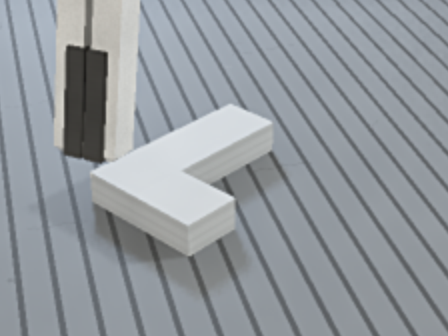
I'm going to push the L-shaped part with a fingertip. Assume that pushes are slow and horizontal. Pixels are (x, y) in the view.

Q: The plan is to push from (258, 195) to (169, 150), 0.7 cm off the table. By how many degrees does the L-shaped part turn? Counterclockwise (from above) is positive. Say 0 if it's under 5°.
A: 20
